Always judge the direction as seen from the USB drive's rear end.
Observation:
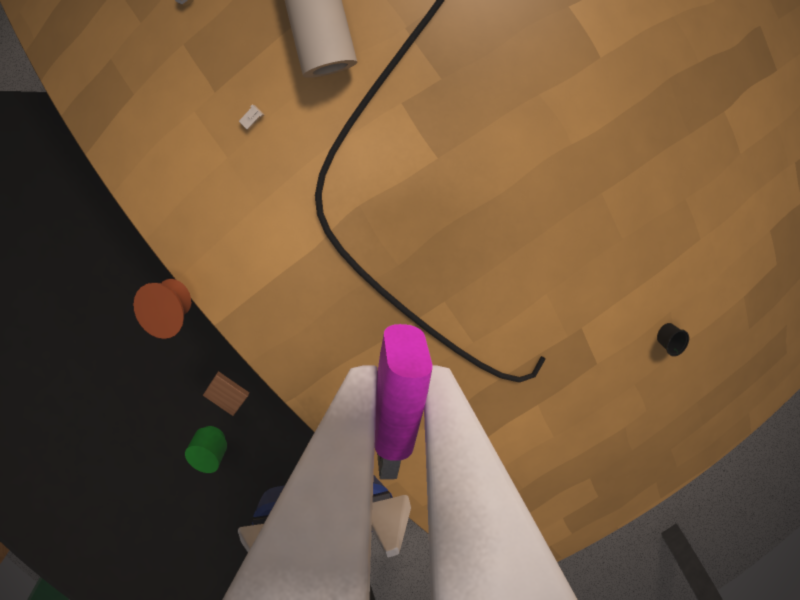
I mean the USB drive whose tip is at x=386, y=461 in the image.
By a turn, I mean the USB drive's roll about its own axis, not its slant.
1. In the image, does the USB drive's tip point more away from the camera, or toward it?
Away
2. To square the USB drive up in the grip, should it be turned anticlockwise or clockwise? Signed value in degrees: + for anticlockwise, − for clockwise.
-6
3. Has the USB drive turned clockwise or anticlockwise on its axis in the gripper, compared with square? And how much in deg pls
Anticlockwise, 6°
